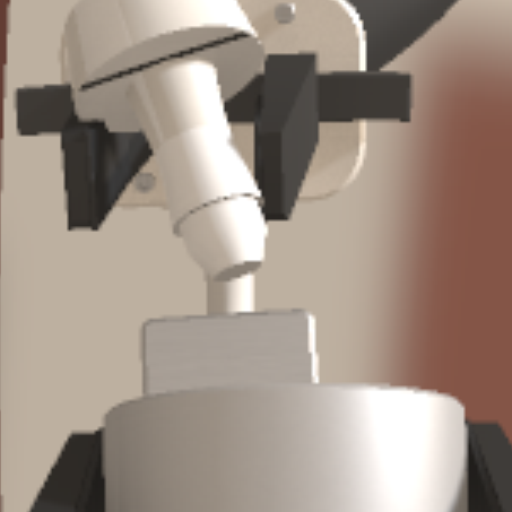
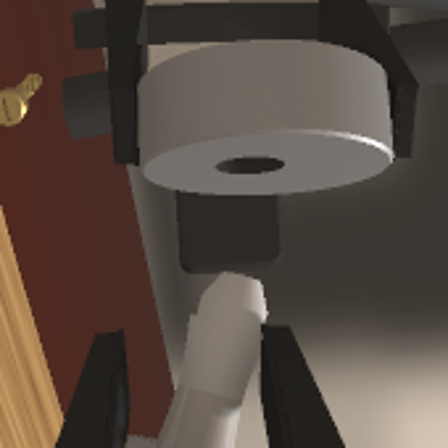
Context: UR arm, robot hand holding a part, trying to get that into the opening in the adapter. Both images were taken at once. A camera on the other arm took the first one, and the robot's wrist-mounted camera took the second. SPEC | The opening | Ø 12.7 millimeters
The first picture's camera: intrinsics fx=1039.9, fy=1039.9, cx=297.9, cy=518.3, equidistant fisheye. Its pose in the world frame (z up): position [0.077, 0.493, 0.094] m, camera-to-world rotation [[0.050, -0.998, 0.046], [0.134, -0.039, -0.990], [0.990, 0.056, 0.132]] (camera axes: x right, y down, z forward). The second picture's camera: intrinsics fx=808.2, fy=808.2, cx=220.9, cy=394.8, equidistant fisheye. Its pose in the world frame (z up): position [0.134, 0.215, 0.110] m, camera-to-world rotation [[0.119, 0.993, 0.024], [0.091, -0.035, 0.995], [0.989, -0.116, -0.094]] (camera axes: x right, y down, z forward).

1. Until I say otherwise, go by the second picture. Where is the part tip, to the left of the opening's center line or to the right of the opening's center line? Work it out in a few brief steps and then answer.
Tip at (241, 278), opening at (249, 165)
Gap along the axis ≈ 21.0 mm
Pushed straight in, it lands at (236, 159)
Its miss has a component of 13.3 px to the left
Scale that way ≈ 5.64 px/mm
Offset = 13.3 / 5.64 = 2.4 mm
So: Left

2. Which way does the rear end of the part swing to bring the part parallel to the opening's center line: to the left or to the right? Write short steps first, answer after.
Tip at (241, 278)
20 mm back along its center line: (210, 390)
If it were straight, that would be at (246, 394)
The difference has a component of 35.5 px to the left
At about 5.85 px/mm, that's 35.5 / 5.85 = 6.1 mm
Its rear end leans asin(6.1 / 20) = 18° that way, so its tip points to the right
So: Right

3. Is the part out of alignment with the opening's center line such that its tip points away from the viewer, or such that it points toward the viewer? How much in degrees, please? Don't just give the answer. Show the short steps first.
If it were straight, the part would be seen about 84° from end-on
It's seen about 82° from end-on
Its rear end leans 84 - 82 = 2° toward the viewer, so its tip points away from the viewer
So: 2° away
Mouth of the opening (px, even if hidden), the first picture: (259, 414)
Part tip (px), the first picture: (237, 271)
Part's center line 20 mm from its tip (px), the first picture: (194, 148)
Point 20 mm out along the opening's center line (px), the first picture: (256, 268)
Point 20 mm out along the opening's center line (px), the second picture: (255, 274)
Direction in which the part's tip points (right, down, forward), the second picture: [0.26, -0.96, -0.01]
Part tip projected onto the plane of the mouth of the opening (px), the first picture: (240, 419)

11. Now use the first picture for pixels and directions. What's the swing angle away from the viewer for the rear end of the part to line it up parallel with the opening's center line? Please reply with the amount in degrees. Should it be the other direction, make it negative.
-1
